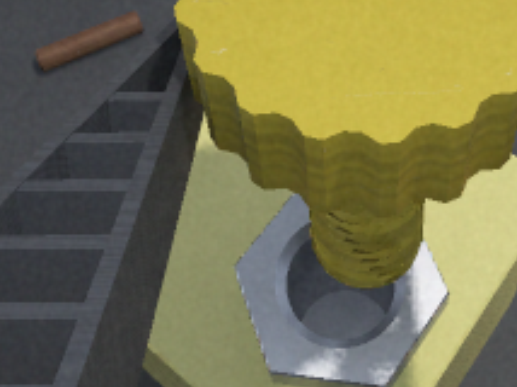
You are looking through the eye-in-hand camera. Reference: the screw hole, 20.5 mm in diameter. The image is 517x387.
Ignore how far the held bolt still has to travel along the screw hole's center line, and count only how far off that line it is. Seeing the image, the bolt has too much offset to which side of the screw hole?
The right

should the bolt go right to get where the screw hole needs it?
no

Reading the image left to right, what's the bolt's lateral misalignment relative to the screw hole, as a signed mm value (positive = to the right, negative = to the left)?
+5.1 mm

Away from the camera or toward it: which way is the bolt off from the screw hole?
away

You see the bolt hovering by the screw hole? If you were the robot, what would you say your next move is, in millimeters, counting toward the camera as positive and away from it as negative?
+2.8 mm

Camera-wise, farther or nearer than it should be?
Farther

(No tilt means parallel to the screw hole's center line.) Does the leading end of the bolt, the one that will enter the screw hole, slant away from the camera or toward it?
toward

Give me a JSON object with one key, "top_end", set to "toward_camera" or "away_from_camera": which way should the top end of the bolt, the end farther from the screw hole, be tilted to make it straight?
{"top_end": "toward_camera"}
